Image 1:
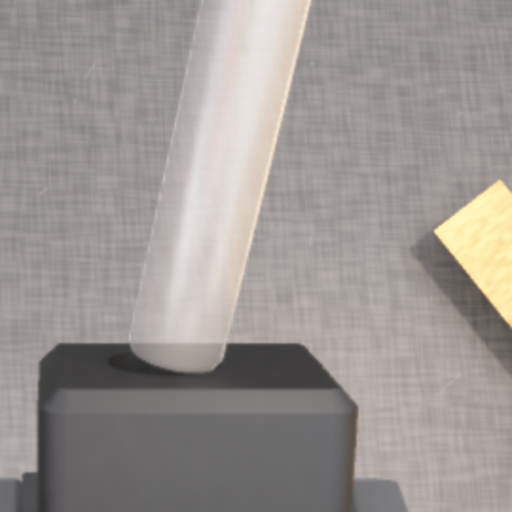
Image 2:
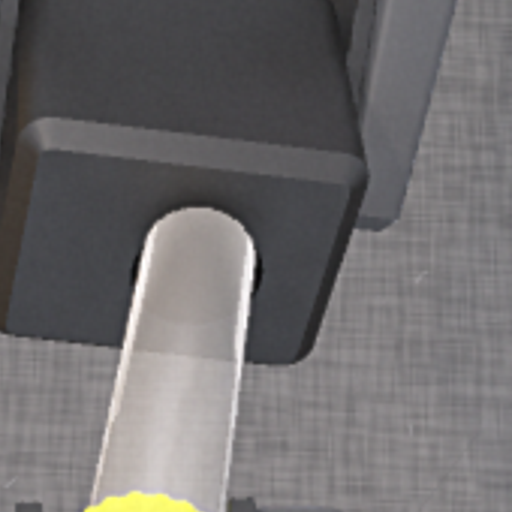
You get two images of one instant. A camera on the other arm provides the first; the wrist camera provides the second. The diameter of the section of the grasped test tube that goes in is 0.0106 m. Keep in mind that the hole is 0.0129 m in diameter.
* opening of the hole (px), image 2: (196, 274)
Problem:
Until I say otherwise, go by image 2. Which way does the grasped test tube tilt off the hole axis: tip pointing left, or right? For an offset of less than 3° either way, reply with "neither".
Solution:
right
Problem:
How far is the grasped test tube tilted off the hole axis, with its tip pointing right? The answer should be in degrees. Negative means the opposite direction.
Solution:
7.5
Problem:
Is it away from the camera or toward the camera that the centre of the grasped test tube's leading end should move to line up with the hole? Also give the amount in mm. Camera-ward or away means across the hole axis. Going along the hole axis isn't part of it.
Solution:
away, 4.2 mm
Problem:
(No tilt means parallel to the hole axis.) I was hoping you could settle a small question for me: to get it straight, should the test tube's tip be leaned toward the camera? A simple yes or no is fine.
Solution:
Yes
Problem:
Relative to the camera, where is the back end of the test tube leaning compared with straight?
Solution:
Toward the camera
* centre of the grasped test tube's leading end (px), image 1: (173, 355)
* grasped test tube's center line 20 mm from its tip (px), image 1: (214, 179)
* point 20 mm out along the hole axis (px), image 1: (168, 184)
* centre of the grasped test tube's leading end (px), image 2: (199, 251)
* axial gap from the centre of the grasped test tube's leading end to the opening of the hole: 1.7 mm
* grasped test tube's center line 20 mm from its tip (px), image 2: (181, 361)
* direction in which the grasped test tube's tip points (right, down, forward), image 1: [-0.18, 0.90, 0.40]
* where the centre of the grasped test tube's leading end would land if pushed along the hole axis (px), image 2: (198, 240)
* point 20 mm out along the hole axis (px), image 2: (210, 413)
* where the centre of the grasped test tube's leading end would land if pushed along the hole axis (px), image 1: (173, 370)
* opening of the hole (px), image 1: (164, 361)
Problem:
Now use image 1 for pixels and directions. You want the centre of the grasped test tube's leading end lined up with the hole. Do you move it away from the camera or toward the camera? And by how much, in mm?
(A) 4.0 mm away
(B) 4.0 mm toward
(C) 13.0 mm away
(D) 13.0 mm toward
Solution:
A
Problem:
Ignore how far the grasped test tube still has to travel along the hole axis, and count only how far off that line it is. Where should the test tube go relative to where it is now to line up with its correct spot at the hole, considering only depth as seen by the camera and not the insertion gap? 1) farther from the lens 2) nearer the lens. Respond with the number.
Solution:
1
